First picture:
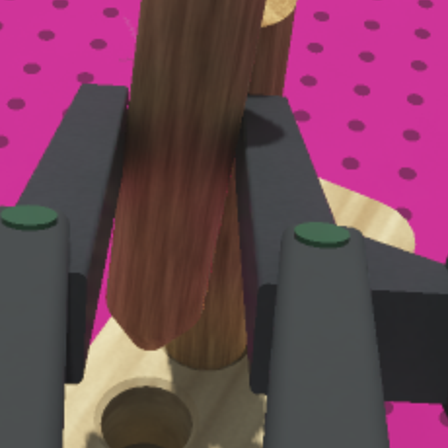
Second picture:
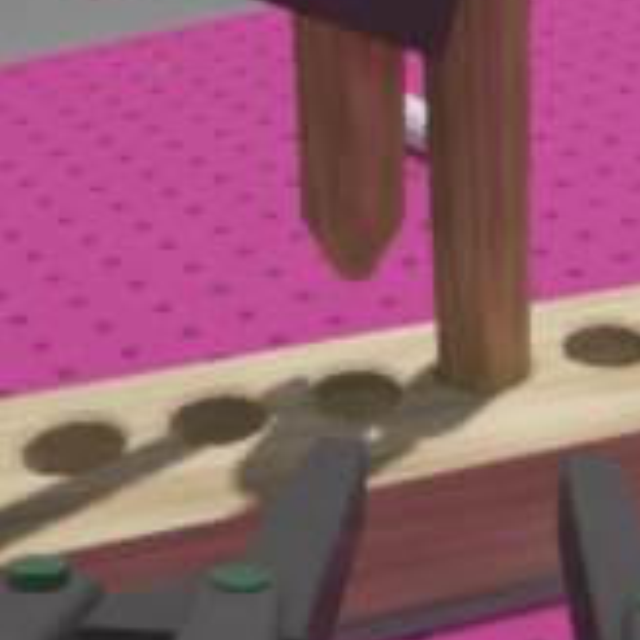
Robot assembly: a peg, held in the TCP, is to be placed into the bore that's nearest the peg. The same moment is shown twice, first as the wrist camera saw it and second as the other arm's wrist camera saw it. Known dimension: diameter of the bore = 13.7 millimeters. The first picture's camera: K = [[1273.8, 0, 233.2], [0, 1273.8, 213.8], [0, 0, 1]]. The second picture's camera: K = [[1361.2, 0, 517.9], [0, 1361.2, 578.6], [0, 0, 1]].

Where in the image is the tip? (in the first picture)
[148, 336]

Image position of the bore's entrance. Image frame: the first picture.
[146, 419]

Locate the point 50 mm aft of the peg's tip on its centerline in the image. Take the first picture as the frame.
[194, 56]

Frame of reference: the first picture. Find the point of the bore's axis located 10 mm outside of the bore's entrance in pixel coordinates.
[149, 379]

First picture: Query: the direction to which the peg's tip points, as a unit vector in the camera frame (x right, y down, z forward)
[-0.15, 0.70, 0.70]

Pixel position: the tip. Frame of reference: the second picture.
[354, 271]

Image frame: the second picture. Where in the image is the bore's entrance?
[353, 389]

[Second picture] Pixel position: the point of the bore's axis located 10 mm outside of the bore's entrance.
[347, 325]

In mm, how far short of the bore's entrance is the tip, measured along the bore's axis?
16.9 mm

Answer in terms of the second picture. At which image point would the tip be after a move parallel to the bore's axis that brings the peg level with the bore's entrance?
[364, 381]

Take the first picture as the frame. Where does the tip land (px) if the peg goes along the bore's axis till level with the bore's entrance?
[144, 406]

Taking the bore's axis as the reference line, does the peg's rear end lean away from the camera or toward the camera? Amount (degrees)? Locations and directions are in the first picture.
Away, 1.4 degrees

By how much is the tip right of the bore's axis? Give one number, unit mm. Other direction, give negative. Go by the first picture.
-0.4

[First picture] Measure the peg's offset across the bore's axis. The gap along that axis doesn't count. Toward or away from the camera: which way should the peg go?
Toward the camera

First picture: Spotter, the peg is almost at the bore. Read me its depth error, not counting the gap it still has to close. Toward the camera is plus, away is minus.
-2.3 mm

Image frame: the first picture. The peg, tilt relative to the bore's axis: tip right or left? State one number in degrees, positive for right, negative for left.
-3.8

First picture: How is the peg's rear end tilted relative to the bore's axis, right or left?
Right

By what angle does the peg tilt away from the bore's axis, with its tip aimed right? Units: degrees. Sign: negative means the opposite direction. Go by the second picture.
-3.4

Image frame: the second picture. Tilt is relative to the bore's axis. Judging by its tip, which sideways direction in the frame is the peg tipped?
Left

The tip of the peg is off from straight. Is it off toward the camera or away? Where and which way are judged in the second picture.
away
